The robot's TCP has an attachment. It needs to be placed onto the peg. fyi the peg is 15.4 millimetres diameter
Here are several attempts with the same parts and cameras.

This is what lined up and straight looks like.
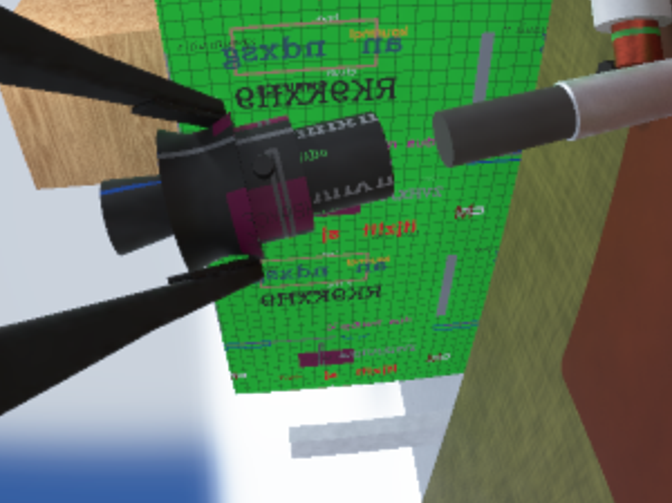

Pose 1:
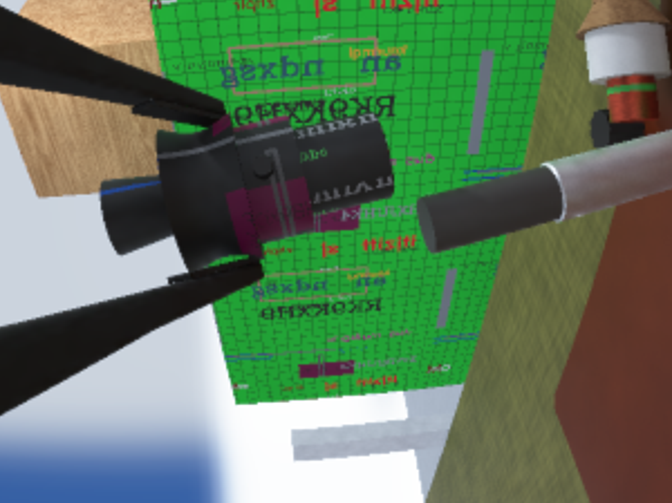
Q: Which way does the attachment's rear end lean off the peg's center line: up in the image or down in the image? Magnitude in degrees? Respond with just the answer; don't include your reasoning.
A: 0.0°

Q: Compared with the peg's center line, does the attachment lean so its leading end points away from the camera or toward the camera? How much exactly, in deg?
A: 0.0°
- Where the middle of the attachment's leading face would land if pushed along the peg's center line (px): (407,147)
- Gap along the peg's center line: 7 mm

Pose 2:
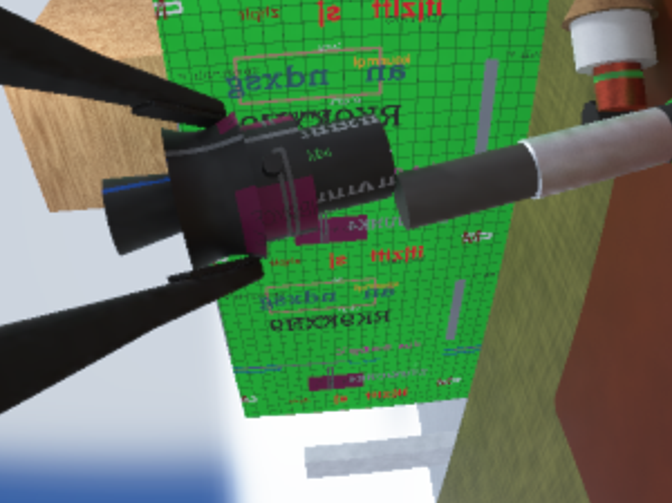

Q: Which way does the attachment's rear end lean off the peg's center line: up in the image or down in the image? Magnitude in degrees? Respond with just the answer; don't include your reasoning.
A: Up, 0.2°

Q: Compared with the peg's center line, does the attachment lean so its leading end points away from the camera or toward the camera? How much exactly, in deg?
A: Away, 6.7°
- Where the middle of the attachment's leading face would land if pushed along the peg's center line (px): (388,153)
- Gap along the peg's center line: 2 mm

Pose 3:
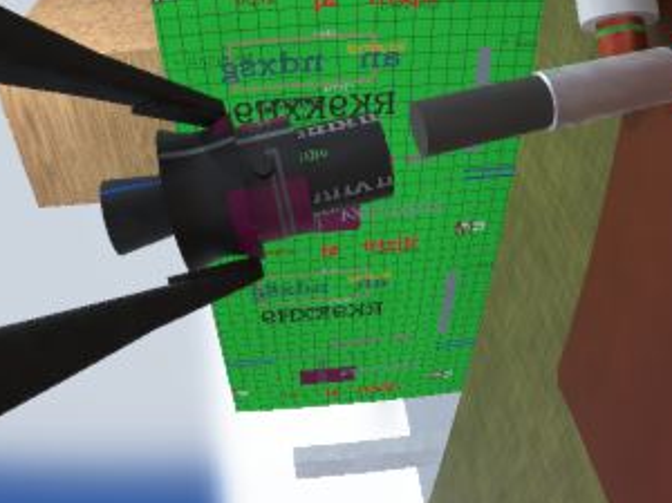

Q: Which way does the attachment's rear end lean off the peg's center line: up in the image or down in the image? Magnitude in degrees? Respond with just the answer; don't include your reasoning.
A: 0.0°

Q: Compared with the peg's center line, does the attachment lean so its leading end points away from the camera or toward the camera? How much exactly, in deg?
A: 0.0°
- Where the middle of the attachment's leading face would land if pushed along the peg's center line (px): (422,144)
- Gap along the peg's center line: 11 mm

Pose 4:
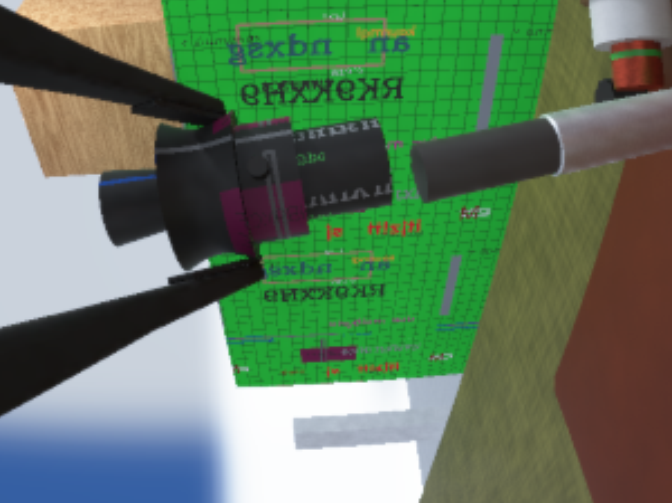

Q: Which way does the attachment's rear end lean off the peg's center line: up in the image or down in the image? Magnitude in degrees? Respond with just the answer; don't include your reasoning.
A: Up, 2.1°

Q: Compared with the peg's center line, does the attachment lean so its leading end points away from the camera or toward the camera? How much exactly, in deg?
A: Toward, 2.0°
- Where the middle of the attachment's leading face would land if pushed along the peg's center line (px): (413,154)
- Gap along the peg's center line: 8 mm

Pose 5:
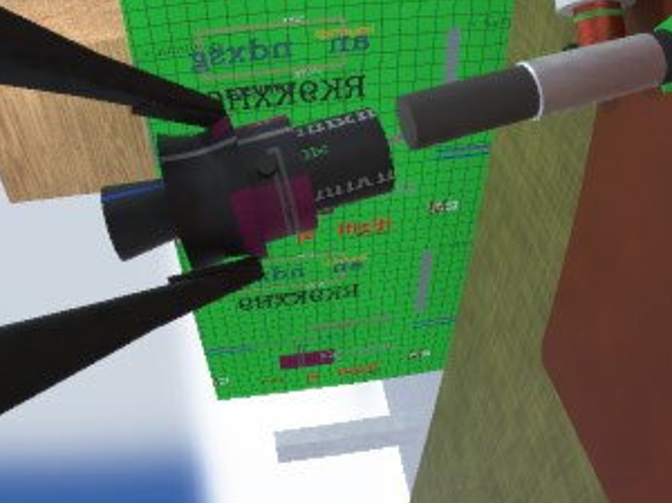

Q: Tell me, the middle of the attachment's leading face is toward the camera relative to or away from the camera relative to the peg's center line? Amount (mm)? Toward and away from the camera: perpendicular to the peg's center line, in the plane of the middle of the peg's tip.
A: 0 mm

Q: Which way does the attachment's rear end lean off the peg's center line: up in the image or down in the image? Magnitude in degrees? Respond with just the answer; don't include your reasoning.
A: 0.0°

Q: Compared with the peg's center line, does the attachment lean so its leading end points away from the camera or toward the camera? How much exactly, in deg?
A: 0.0°
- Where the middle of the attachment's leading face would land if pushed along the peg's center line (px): (411,140)
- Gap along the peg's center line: 9 mm

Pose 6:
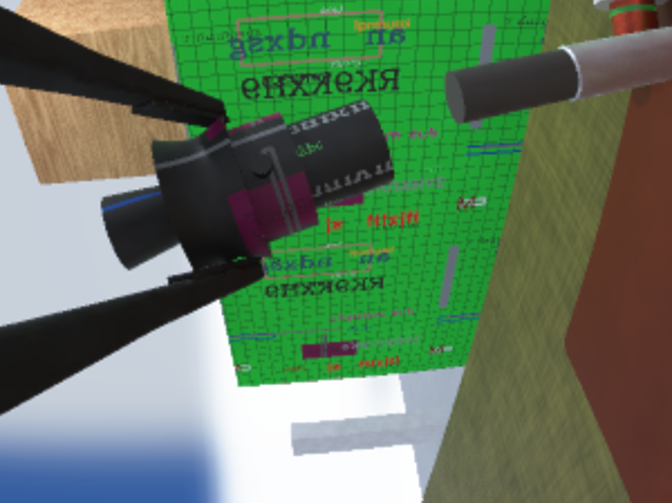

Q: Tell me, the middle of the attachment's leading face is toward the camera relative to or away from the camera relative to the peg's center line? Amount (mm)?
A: Toward, 10 mm

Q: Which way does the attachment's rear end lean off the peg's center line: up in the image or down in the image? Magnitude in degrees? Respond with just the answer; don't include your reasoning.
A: Down, 6.2°

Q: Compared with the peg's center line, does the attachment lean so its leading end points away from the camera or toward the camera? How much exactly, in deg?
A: Away, 0.5°
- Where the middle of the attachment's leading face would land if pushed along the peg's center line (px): (471,119)
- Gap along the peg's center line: 27 mm
